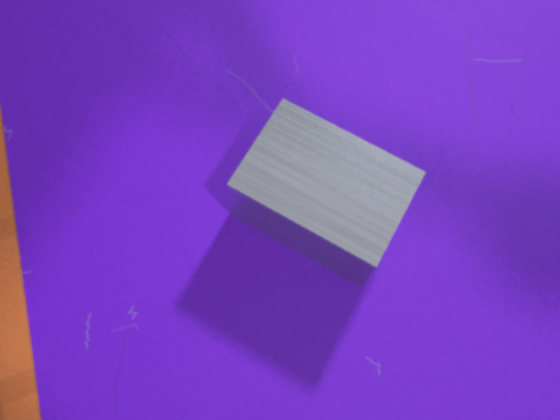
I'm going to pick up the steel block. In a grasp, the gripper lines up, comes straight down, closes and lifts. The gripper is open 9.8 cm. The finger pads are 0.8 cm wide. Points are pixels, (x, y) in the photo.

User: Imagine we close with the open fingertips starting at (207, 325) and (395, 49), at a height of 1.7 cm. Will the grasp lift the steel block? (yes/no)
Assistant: yes
